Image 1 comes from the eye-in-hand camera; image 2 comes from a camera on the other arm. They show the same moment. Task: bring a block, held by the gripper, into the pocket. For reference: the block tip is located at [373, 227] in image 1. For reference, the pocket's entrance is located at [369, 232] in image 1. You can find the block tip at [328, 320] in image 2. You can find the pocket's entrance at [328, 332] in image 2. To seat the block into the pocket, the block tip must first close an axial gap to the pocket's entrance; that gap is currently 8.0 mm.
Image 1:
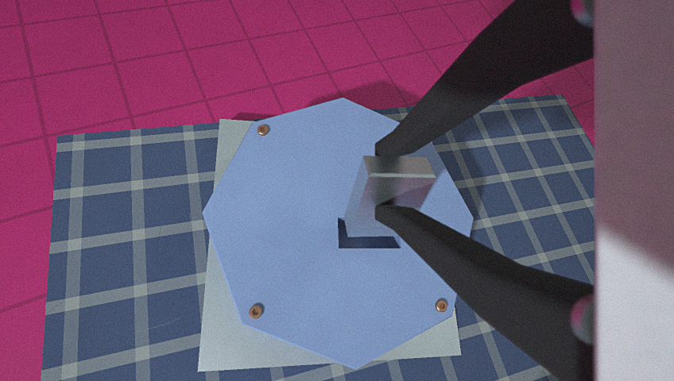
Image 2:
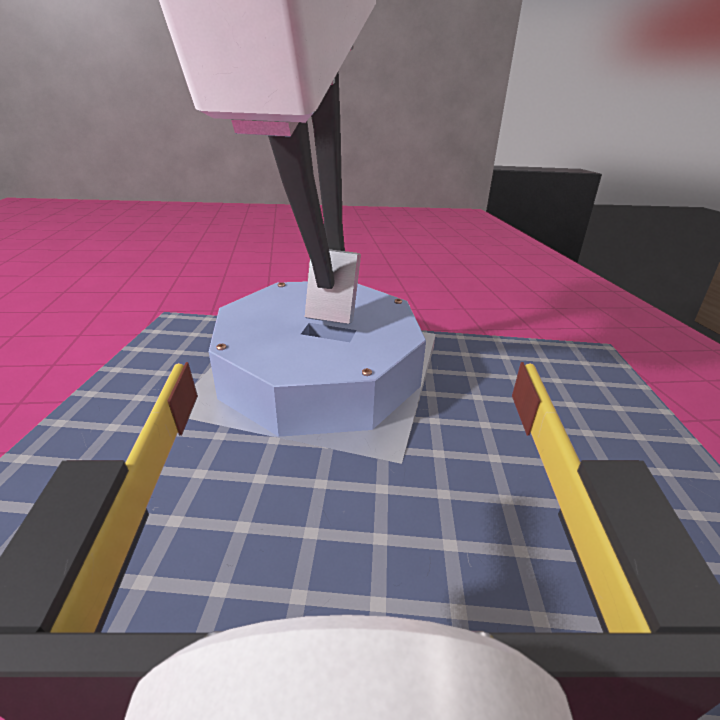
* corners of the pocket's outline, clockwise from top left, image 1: [337, 217], [398, 218], [400, 248], [338, 248]
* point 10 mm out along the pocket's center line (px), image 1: [375, 228]
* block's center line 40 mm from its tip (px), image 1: [397, 172]
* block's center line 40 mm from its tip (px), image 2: [335, 257]
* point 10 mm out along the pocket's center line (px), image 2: [328, 318]
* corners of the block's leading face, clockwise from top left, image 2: [306, 318], [311, 316], [351, 322], [347, 324]
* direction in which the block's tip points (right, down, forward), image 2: [-0.12, 0.97, 0.22]
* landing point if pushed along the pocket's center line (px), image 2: [329, 331]
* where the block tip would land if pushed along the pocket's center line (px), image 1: [369, 231]
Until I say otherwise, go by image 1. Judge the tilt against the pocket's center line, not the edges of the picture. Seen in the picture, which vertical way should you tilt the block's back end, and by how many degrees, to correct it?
Down, 22°
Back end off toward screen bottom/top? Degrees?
Toward screen top, 22°
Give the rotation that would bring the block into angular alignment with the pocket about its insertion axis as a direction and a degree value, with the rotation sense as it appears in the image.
clockwise 2 deg
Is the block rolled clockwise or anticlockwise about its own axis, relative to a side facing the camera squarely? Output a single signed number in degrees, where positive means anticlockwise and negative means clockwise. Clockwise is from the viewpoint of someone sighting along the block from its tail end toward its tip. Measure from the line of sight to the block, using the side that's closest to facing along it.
30
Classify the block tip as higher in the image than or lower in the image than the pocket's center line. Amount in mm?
higher, 1.0 mm
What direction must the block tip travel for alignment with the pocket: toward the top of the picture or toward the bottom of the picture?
down
